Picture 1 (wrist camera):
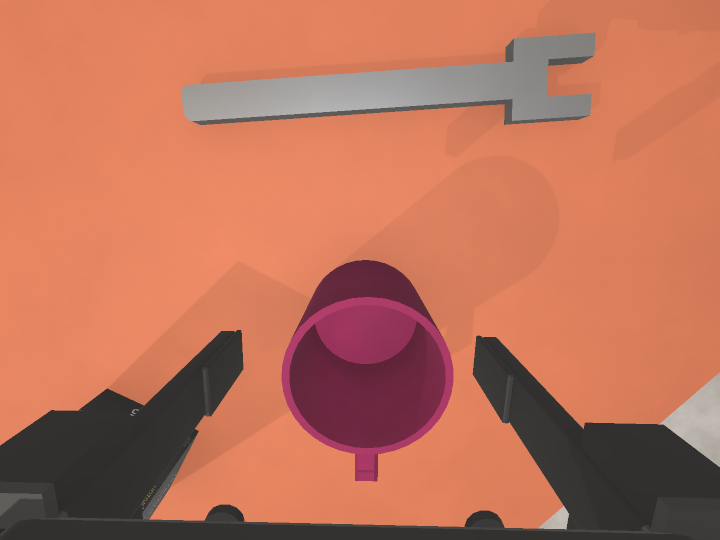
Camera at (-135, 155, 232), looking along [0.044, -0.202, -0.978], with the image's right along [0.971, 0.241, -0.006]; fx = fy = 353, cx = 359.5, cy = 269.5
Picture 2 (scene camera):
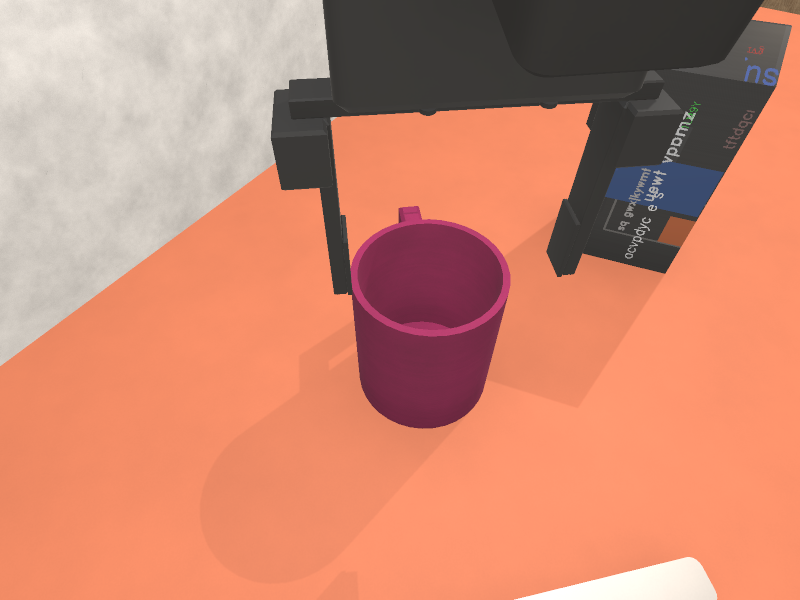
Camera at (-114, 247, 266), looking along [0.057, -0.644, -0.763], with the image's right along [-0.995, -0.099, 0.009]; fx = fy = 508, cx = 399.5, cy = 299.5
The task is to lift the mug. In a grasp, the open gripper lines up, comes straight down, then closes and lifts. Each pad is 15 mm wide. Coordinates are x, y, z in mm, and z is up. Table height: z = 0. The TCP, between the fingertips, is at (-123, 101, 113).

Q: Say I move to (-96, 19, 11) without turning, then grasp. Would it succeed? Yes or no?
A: Yes

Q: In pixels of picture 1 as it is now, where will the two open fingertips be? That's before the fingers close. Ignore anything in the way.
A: (308, 401) and (428, 404)

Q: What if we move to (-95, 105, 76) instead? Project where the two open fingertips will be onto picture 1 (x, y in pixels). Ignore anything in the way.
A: (328, 320) and (508, 325)

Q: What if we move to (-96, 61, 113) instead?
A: (291, 456) and (507, 461)
